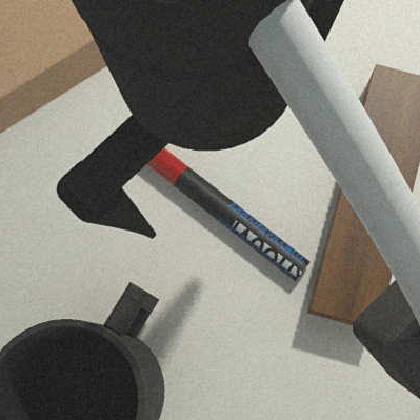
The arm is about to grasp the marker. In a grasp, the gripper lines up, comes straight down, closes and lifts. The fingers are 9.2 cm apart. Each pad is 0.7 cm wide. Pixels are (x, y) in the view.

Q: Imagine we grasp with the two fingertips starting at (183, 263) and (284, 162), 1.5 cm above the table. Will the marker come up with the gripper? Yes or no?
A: No
